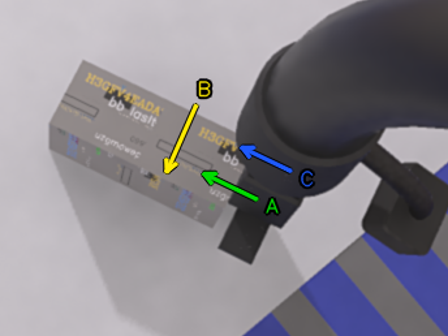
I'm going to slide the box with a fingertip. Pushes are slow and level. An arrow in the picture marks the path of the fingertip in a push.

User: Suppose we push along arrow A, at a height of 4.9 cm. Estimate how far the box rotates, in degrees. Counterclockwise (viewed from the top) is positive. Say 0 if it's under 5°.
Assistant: 0
